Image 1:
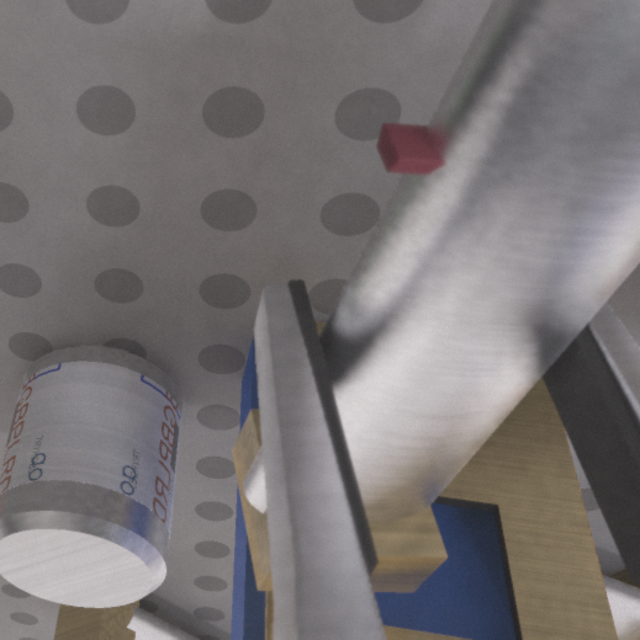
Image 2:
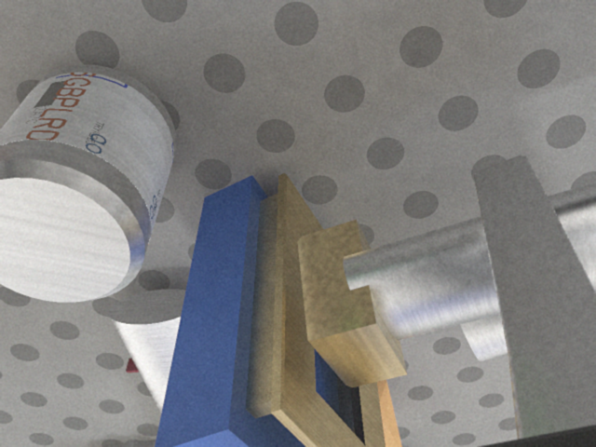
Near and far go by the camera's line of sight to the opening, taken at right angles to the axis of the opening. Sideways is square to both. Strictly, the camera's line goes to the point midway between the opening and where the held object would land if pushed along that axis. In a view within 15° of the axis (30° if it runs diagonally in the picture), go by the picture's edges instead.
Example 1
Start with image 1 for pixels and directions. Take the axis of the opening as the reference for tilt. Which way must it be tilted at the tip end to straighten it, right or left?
right
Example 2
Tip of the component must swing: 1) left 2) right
2
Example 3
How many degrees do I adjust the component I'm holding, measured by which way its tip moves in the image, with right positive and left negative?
6°
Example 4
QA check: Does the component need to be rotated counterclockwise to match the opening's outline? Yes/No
No
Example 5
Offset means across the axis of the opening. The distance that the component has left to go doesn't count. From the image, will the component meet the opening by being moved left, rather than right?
No
